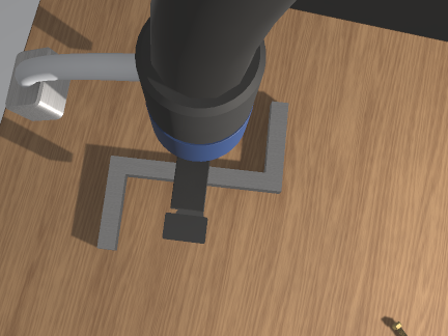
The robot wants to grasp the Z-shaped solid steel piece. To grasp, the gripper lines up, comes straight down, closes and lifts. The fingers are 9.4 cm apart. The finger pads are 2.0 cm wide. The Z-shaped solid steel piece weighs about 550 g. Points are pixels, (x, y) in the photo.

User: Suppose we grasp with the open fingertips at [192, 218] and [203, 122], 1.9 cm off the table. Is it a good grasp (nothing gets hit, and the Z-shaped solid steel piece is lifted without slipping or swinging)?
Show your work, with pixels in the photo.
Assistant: Way in: clear.
Between the pads: nothing. They close 0.5 cm short of it.
Answer: No.
